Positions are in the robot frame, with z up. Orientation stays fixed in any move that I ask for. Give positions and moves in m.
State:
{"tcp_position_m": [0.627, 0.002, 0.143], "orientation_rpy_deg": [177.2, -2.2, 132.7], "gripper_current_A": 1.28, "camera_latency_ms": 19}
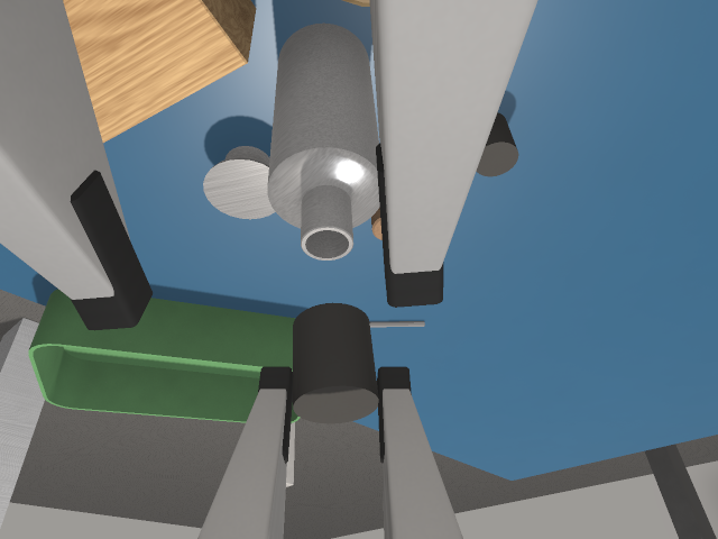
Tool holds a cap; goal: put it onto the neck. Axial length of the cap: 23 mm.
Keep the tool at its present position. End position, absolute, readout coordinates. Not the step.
[0.627, 0.002, 0.143]
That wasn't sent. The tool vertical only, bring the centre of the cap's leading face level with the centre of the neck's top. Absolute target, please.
[0.627, 0.002, 0.112]
